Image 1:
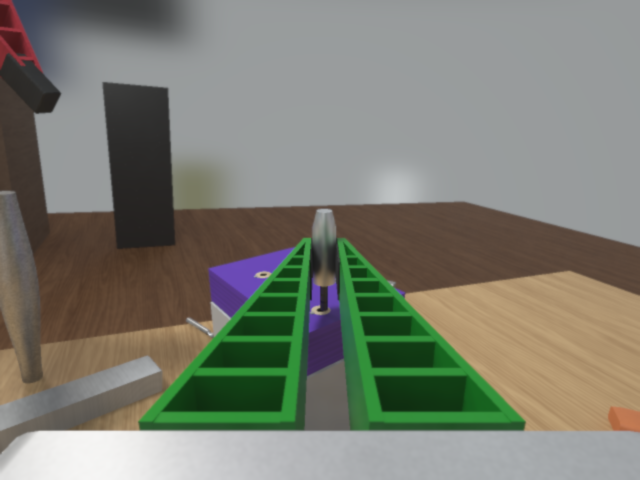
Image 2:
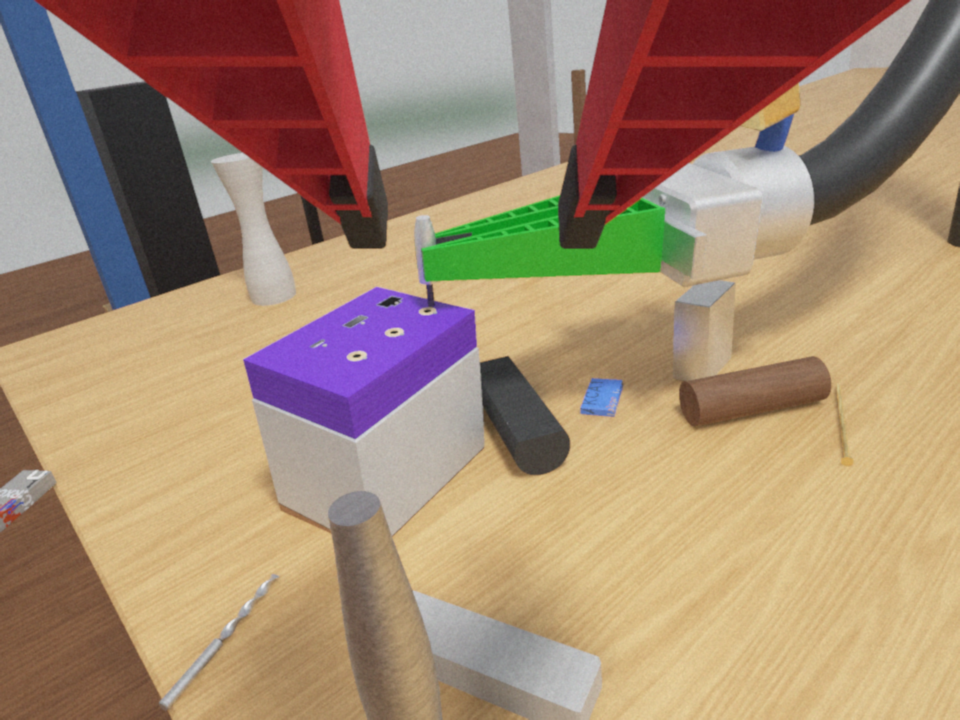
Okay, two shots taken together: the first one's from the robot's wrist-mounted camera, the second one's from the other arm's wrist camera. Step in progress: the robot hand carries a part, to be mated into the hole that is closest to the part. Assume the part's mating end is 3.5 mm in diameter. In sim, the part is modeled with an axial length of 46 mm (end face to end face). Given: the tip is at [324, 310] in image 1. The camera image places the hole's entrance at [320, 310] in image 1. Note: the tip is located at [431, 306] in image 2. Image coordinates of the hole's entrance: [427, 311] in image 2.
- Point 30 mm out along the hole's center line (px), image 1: [320, 248]
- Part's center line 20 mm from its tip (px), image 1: [324, 268]
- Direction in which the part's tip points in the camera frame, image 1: [0.00, 0.95, 0.31]
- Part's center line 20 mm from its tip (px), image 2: [427, 269]
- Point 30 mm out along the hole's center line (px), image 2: [421, 254]
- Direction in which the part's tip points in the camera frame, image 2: [0.06, 0.87, 0.48]
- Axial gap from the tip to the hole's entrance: 1 mm
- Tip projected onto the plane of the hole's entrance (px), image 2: [431, 309]
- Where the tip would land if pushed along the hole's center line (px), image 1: [324, 312]
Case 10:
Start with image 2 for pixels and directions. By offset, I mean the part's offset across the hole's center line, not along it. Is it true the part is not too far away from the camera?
No
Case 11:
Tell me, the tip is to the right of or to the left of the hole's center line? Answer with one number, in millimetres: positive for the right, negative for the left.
2
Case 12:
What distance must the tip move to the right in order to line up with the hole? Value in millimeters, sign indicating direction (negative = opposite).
-2
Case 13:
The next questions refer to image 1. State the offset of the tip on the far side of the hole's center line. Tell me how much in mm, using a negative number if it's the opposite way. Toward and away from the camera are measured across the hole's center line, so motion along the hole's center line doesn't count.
-3
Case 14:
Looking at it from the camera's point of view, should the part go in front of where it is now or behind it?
behind
